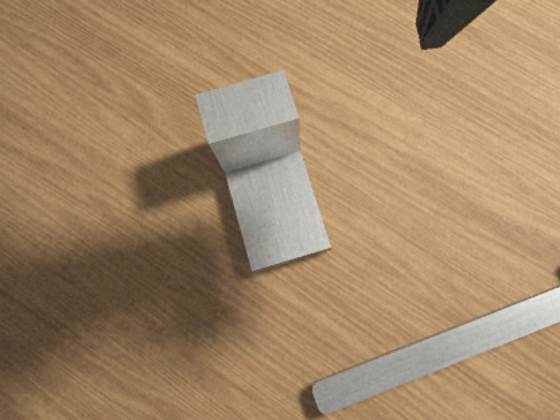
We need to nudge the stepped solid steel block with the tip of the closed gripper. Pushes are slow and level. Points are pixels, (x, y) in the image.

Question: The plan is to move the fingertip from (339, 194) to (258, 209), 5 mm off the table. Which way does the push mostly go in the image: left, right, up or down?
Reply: left

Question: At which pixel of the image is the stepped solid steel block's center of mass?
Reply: (260, 155)

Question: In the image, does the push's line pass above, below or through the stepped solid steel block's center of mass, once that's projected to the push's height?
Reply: Below it

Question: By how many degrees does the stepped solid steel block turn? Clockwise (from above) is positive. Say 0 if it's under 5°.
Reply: 45
